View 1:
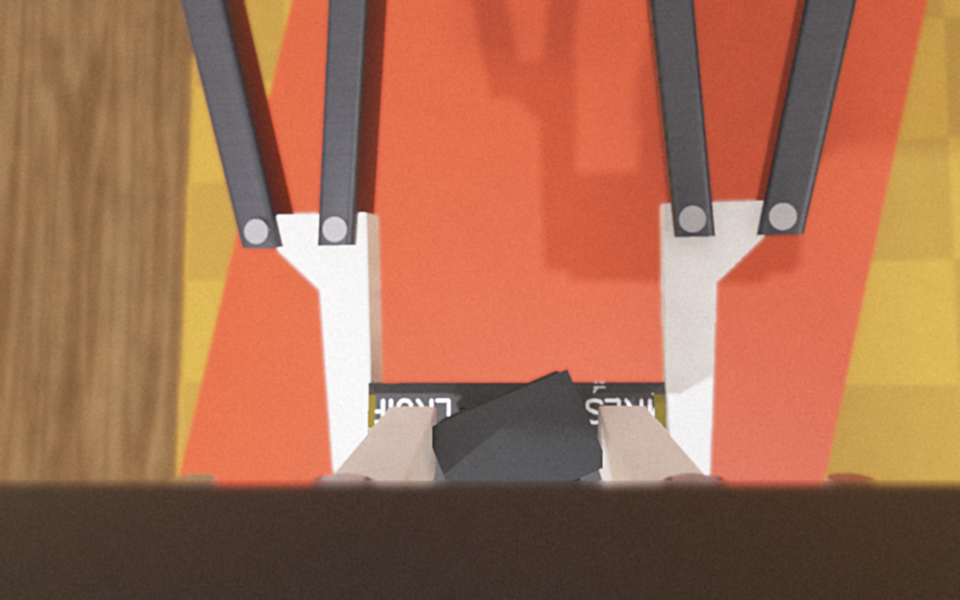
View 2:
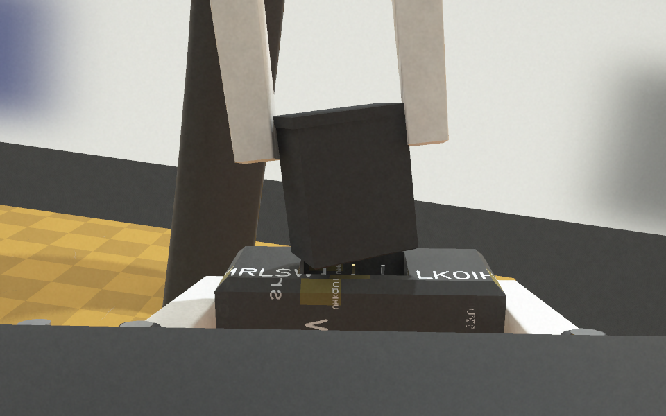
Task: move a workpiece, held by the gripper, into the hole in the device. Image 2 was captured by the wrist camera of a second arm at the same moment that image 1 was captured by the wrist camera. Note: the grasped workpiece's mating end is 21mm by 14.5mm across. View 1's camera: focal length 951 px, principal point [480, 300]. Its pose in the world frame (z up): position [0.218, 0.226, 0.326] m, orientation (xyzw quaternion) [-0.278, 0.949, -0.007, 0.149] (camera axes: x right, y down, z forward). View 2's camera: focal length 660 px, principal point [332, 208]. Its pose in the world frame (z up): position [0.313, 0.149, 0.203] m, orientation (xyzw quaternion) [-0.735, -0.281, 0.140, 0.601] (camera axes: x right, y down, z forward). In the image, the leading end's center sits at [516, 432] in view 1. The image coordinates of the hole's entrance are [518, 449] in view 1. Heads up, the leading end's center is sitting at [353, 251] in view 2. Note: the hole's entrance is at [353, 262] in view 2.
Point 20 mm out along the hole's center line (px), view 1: [504, 457]
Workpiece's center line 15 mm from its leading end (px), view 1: [516, 439]
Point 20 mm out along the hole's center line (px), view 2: [354, 164]
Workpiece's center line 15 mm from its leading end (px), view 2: [345, 175]
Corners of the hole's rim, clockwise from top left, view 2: [303, 250], [404, 252], [409, 275], [297, 273]
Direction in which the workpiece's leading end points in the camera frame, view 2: [0.11, 0.98, 0.19]
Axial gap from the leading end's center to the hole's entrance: 3 mm
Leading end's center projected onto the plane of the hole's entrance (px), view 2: [353, 267]
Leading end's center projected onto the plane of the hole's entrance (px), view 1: [518, 431]
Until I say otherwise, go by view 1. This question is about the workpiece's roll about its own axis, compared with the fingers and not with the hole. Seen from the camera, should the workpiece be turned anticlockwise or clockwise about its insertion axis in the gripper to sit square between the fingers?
Clockwise
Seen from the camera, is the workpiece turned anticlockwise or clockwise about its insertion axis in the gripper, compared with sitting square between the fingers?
Anticlockwise
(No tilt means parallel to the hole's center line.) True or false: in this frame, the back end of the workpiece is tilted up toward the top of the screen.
False
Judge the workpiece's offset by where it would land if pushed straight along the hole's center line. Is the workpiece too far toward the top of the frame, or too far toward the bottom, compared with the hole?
Too far toward the top
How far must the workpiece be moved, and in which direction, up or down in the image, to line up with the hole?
3 mm down
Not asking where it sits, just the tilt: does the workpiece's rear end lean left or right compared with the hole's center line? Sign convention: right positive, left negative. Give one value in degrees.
6.4
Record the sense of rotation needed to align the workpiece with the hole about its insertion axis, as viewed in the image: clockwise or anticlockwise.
clockwise
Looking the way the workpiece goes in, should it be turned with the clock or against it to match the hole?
With it
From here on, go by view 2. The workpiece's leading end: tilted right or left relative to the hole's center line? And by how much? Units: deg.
6.4° right
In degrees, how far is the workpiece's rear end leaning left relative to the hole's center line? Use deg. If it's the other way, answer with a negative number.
6.4
